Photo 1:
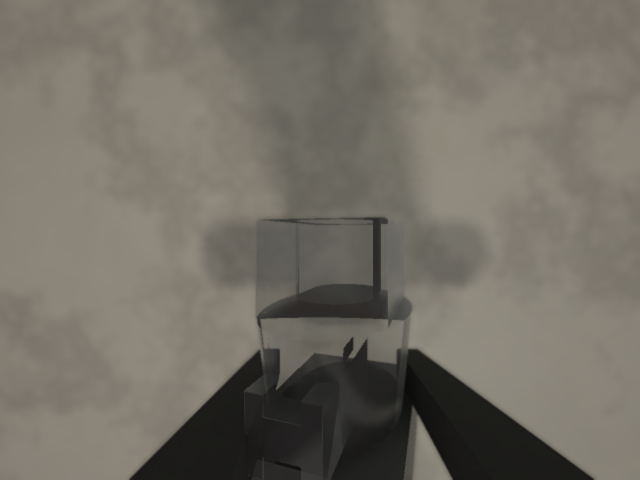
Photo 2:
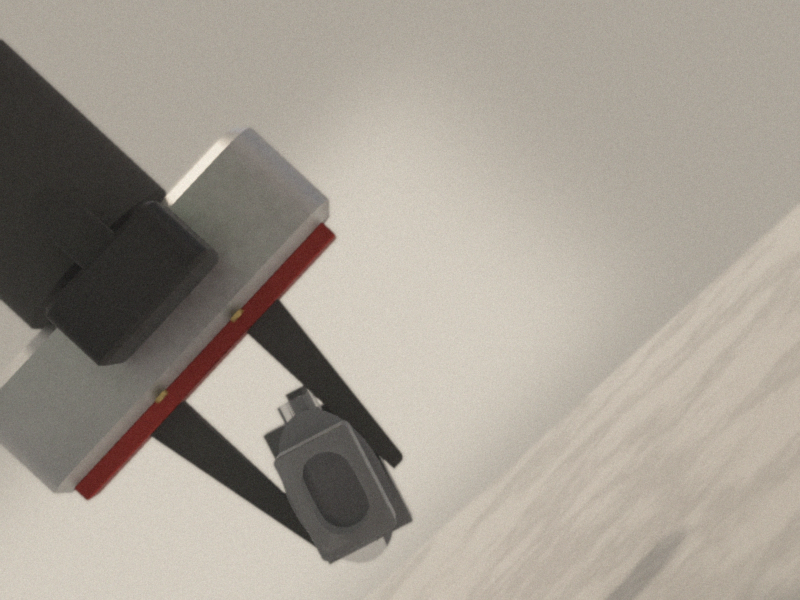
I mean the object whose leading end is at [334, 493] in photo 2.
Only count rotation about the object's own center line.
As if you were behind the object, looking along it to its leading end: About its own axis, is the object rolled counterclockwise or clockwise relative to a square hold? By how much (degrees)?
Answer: counterclockwise, 20°
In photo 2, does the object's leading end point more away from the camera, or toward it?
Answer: toward
